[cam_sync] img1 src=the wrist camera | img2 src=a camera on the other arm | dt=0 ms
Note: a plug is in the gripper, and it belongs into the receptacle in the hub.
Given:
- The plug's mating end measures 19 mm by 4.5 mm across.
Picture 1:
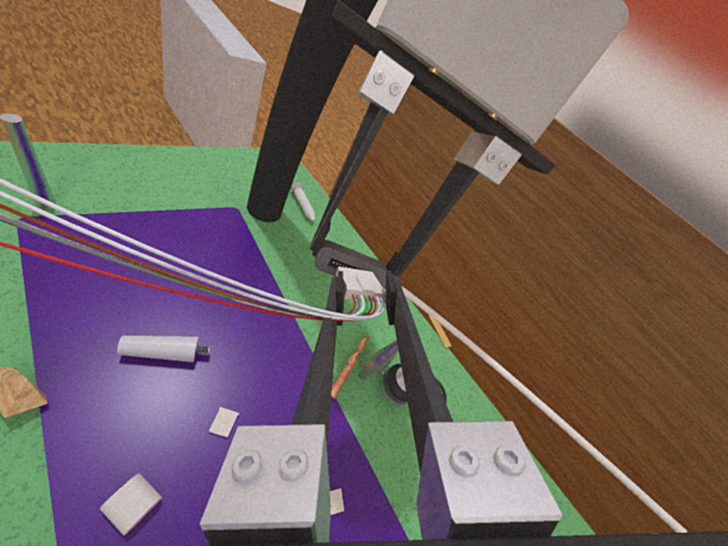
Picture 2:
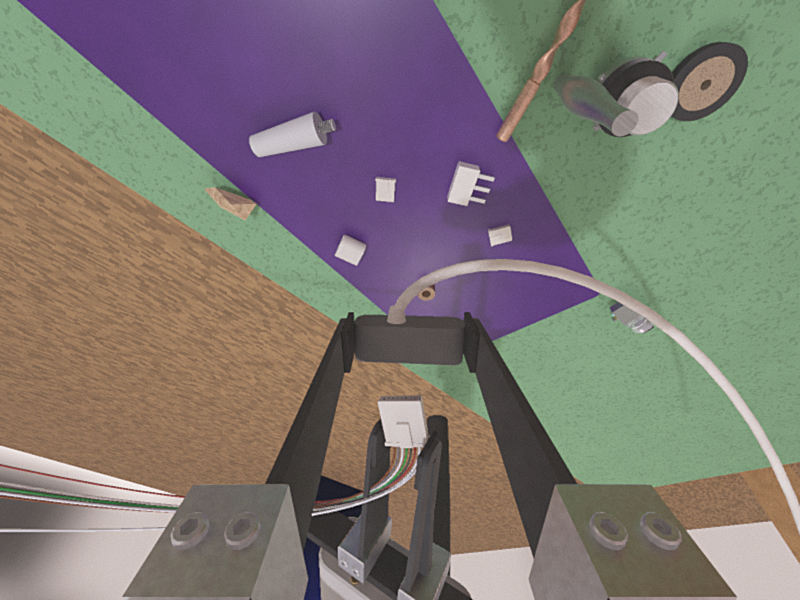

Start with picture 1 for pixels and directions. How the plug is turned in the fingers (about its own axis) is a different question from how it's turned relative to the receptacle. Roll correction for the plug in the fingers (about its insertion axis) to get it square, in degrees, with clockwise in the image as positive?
-17°
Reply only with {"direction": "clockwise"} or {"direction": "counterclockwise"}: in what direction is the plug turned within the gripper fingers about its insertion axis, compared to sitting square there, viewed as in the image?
{"direction": "clockwise"}
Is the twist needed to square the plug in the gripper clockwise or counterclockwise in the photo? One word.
counterclockwise
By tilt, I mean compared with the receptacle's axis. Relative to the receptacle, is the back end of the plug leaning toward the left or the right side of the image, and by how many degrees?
Toward the right side, 7 degrees
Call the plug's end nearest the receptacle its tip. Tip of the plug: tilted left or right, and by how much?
Left by 7°
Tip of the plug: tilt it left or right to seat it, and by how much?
Right by 7°
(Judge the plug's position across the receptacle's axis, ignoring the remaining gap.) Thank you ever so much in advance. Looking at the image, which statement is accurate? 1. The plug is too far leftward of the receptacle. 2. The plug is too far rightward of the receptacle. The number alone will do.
2
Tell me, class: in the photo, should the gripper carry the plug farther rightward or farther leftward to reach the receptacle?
It should carry it farther leftward.
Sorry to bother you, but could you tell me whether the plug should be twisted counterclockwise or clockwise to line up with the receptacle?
Clockwise
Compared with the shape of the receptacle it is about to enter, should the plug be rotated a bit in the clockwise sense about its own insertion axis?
Yes
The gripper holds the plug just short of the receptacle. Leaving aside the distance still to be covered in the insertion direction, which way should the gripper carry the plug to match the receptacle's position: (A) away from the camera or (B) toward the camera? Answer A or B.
A
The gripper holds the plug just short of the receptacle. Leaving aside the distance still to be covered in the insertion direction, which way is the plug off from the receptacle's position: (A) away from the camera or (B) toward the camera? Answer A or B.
B
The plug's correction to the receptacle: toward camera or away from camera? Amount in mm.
Away from camera, 3 mm.
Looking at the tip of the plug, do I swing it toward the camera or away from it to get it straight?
Away
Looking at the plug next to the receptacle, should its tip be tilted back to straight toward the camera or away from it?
Its tip should be tilted back away from the camera.
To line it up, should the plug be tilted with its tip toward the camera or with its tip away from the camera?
Tilt it 7° with its tip away from the camera.
